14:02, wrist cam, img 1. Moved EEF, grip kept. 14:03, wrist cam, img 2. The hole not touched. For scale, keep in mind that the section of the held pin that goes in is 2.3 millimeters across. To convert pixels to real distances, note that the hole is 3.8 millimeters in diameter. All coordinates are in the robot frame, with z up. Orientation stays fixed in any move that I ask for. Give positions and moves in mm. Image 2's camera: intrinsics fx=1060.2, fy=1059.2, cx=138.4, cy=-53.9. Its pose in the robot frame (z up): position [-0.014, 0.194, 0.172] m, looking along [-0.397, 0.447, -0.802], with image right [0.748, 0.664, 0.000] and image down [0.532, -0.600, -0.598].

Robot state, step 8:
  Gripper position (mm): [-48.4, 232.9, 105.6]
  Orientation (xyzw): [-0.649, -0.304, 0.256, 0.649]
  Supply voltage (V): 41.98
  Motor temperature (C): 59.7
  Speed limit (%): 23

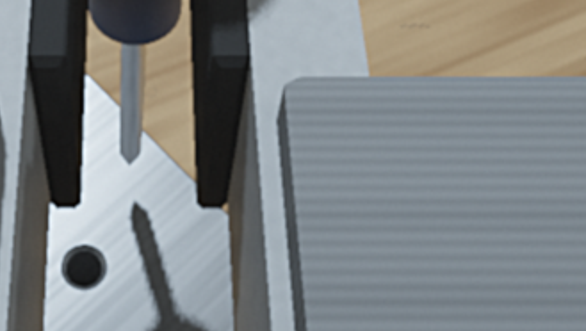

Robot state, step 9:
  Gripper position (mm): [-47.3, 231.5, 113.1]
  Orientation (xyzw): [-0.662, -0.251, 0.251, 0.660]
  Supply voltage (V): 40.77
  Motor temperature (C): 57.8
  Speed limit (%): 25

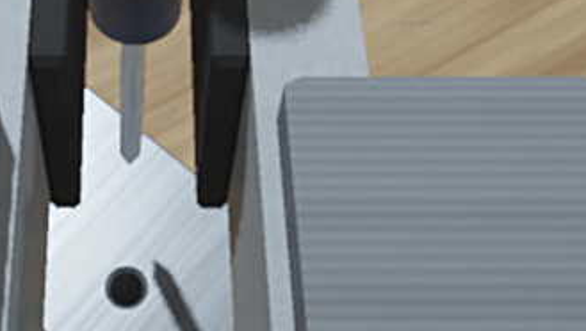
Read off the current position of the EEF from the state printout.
[-47.3, 231.5, 113.1]
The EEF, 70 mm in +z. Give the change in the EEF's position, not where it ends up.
[0.0, 0.0, 70.0]
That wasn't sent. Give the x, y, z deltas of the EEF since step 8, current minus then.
[1.1, -1.4, 7.5]
